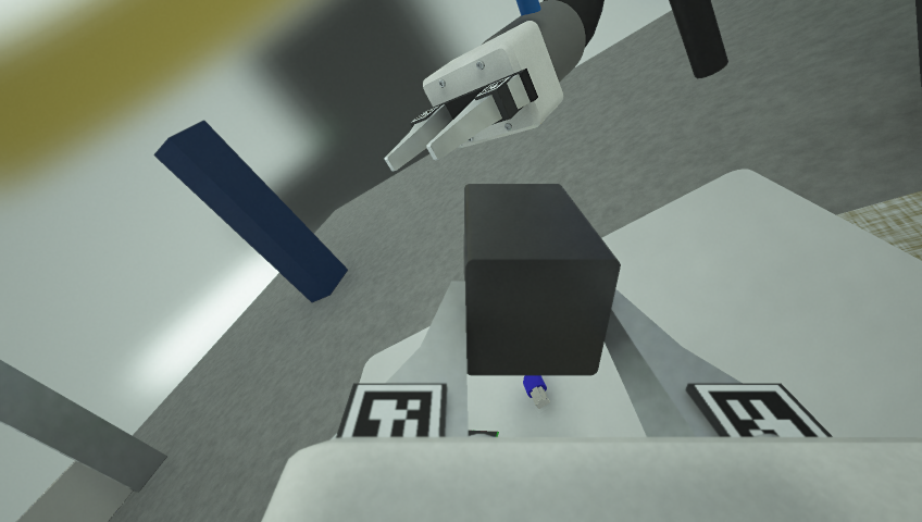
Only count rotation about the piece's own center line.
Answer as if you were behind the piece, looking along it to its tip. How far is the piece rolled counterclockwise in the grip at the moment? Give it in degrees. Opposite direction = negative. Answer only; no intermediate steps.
0
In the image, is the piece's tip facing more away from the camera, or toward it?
Away
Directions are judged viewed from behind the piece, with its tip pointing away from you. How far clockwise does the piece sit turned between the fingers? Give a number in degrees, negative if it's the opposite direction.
0
